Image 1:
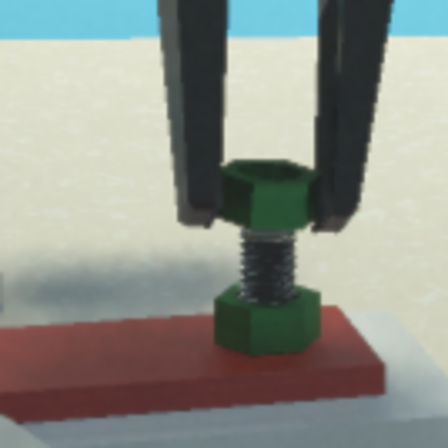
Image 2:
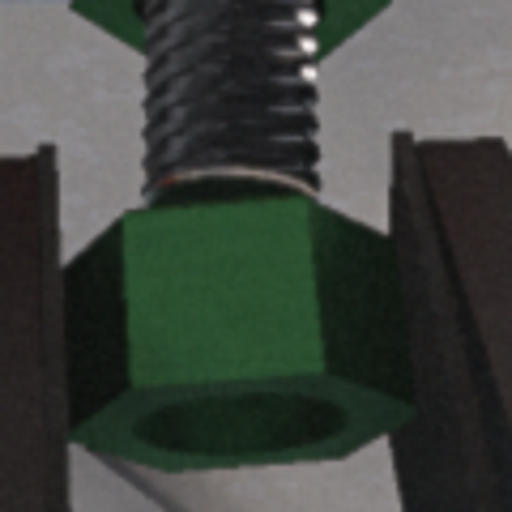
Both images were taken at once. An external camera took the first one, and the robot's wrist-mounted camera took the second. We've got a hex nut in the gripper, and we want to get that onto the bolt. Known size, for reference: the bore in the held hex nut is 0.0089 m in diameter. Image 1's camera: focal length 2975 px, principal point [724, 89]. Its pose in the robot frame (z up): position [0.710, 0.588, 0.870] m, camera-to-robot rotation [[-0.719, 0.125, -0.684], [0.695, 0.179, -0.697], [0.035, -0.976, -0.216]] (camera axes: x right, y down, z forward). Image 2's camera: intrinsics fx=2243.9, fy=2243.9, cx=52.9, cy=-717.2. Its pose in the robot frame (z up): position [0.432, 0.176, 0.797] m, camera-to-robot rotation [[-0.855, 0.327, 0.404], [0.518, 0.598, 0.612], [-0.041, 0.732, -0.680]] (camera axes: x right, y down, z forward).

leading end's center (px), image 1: [266, 218]
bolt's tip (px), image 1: [268, 230]
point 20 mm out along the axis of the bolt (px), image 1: [268, 89]
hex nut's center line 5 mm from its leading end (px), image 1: [269, 183]
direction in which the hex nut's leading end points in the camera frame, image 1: [-0.11, 0.97, 0.22]
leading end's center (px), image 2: [227, 251]
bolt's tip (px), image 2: [232, 214]
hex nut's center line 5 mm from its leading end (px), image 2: [238, 377]
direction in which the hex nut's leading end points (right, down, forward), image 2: [-0.03, -0.75, 0.66]
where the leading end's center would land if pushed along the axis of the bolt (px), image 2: [227, 211]
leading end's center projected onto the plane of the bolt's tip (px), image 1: [266, 230]
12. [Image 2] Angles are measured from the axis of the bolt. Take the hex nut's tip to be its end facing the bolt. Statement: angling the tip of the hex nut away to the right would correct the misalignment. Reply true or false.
true
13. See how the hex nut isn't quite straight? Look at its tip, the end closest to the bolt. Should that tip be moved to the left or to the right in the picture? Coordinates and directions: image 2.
Right
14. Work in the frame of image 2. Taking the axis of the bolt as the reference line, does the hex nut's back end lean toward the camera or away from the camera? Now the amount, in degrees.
2° away
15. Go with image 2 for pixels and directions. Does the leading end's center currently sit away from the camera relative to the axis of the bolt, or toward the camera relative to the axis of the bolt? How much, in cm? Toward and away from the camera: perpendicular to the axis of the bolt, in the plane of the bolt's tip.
0.02 cm toward
